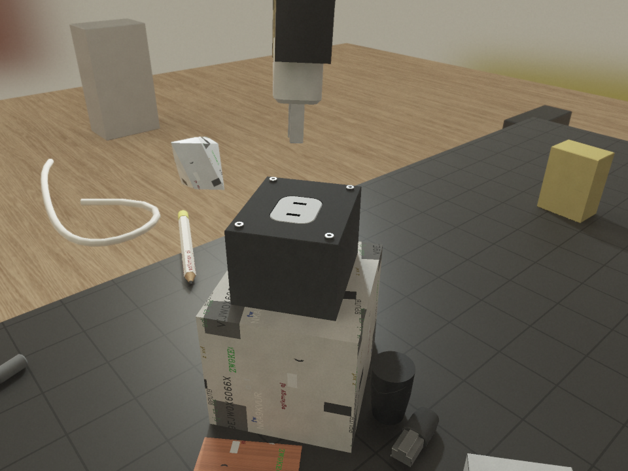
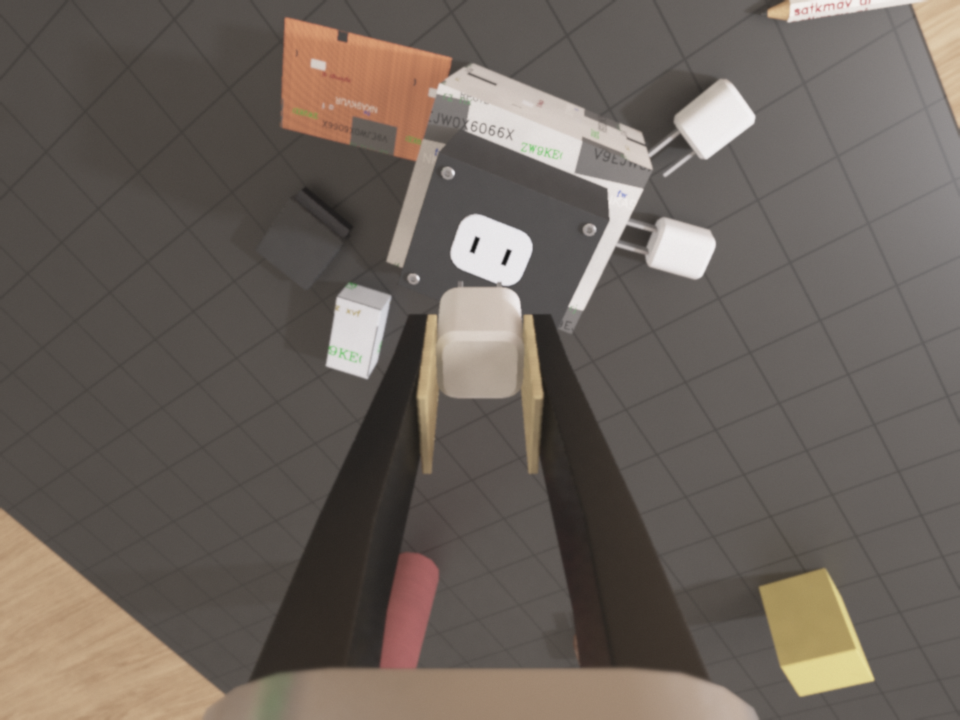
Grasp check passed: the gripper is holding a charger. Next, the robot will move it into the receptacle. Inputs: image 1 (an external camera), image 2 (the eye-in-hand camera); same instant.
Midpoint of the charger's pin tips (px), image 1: (295, 140)
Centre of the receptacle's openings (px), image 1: (296, 209)
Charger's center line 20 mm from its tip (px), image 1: (296, 97)
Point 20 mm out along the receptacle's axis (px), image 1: (296, 172)
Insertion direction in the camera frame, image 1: [-0.01, 0.87, 0.50]
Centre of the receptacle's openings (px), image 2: (490, 251)
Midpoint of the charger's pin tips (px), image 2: (479, 289)
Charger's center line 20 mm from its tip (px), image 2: (479, 319)
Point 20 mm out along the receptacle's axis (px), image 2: (482, 271)
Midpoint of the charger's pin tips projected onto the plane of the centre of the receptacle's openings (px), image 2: (494, 250)
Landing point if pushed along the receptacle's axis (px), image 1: (295, 207)

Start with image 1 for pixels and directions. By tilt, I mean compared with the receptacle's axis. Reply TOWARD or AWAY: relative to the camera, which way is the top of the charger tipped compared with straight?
AWAY

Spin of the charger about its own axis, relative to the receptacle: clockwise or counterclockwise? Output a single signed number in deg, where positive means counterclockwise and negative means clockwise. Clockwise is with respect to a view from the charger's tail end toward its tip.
19

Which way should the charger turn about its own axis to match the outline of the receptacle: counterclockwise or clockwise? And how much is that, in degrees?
Clockwise, 19 deg

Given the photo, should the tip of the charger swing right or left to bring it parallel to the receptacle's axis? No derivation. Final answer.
Right

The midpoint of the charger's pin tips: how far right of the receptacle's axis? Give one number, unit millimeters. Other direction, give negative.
-0.3

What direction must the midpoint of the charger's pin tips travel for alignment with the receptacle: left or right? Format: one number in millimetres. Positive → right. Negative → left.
0.3

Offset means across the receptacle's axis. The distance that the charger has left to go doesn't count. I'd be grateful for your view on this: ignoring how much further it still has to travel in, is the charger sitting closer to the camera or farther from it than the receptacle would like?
farther

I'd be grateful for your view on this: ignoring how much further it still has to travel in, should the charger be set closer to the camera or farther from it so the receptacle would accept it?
closer
